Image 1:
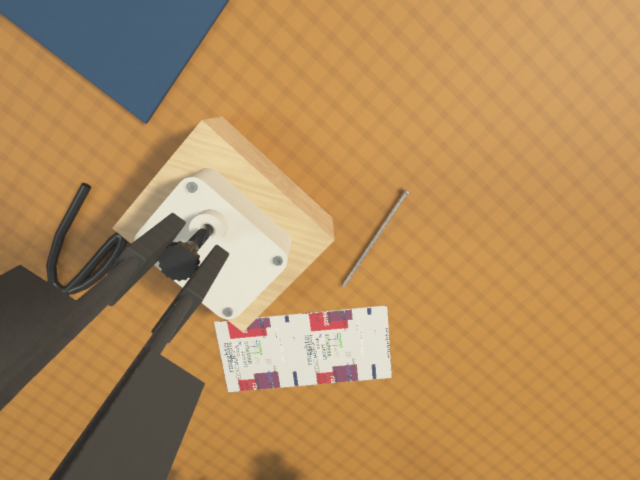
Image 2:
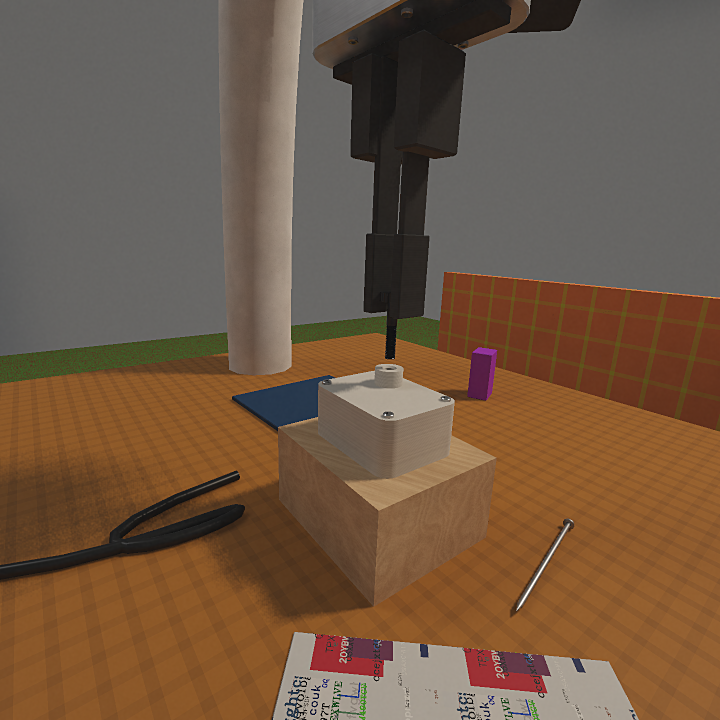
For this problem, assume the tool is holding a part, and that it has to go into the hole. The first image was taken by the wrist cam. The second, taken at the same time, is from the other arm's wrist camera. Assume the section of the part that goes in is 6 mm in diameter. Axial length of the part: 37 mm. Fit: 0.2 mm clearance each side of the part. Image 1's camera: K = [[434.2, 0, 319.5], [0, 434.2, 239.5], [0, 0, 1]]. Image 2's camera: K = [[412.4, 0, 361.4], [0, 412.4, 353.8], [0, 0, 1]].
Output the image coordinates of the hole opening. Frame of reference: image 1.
[206, 230]
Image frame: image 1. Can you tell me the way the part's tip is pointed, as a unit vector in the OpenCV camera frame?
[0.00, -0.30, 0.95]
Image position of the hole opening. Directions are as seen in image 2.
[389, 367]
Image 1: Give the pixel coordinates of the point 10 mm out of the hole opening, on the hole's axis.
[200, 237]
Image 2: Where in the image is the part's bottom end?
[389, 358]
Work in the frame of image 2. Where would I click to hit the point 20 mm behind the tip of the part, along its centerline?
[391, 323]
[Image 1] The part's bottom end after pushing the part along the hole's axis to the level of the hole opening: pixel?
[206, 230]
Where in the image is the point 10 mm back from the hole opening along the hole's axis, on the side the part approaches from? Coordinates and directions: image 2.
[390, 350]
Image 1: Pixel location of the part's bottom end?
[203, 234]
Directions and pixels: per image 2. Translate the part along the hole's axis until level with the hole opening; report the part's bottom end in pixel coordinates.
[389, 367]
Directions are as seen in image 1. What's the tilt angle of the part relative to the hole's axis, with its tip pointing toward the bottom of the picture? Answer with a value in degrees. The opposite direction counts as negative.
0
